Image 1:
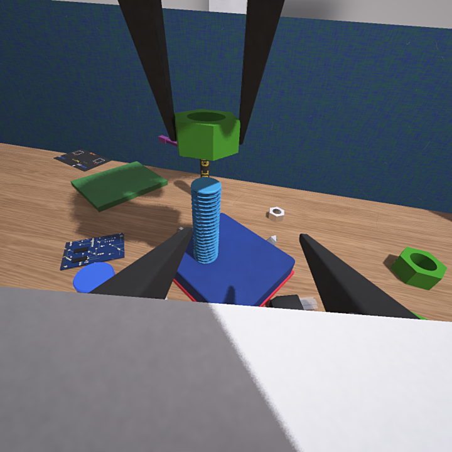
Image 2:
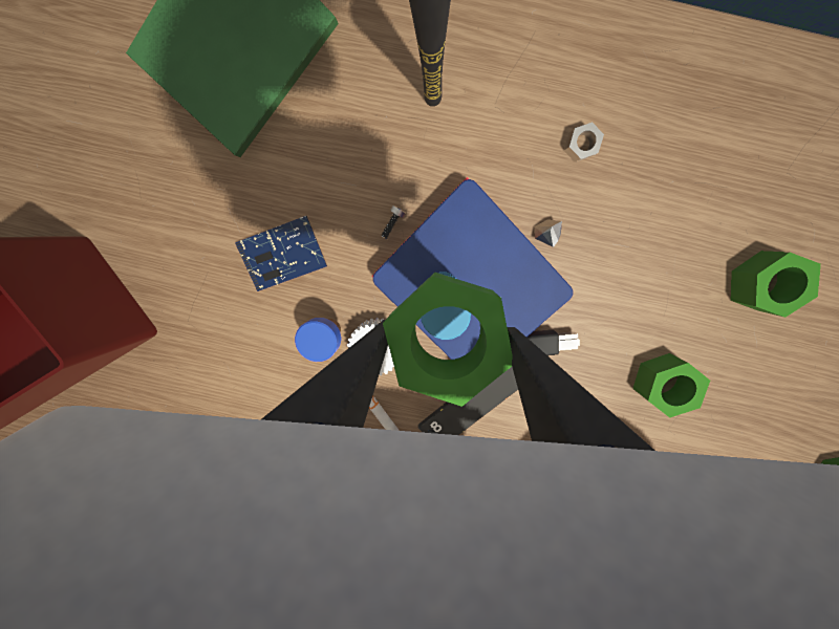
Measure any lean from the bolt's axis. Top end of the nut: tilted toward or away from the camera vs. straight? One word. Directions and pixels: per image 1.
away
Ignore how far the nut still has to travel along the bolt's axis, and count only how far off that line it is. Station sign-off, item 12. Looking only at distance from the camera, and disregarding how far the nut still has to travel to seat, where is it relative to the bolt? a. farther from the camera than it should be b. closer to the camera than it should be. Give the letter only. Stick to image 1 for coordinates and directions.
a
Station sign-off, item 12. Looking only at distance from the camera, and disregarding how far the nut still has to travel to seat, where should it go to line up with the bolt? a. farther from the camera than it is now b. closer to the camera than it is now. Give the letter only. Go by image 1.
b
